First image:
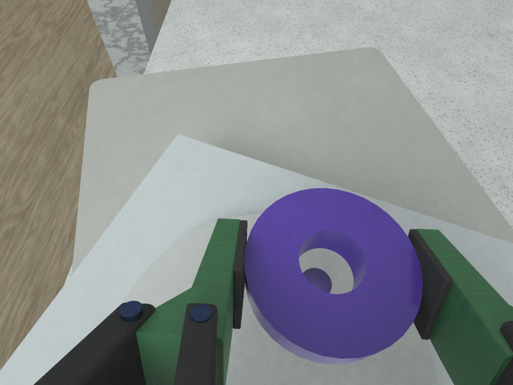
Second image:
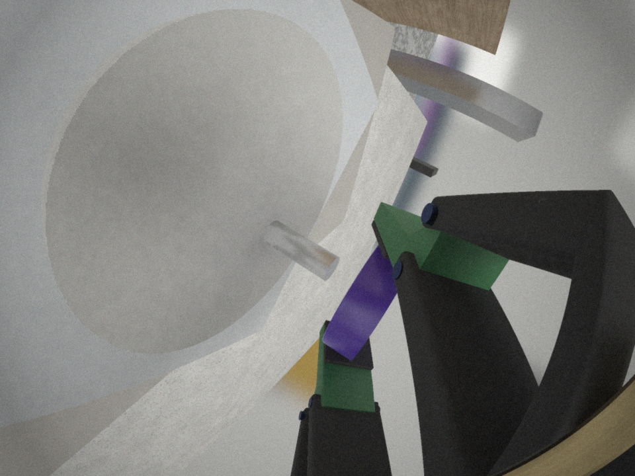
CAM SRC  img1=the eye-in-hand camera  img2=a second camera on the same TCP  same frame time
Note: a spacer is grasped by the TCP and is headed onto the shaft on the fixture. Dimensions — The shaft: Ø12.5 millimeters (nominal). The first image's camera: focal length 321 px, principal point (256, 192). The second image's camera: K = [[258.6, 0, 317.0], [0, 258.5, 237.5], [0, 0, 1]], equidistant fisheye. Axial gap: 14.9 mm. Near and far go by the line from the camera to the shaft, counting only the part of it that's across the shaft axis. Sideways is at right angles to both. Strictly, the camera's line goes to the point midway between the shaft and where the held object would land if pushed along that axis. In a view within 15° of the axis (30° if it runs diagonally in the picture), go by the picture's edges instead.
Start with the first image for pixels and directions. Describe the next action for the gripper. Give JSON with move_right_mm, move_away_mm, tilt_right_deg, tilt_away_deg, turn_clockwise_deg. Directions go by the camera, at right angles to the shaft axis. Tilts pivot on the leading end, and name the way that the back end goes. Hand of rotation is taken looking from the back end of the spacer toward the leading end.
{"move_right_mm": -1.1, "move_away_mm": 2.0, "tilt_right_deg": 0, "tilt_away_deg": 0, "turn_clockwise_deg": 0}
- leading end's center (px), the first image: (323, 275)
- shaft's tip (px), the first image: (315, 283)
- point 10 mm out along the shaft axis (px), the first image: (320, 274)
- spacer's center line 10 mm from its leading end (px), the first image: (329, 265)
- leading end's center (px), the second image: (358, 288)
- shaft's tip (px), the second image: (332, 269)
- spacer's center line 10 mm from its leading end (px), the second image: (378, 300)
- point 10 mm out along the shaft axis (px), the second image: (351, 280)
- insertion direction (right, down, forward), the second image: [-0.81, -0.48, 0.33]
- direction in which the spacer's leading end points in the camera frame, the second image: [-0.81, -0.48, 0.33]
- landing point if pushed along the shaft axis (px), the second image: (329, 270)
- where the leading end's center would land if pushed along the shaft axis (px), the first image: (316, 289)

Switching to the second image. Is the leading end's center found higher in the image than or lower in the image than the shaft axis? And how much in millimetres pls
1.2 mm lower

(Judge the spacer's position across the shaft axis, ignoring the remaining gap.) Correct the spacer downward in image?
No
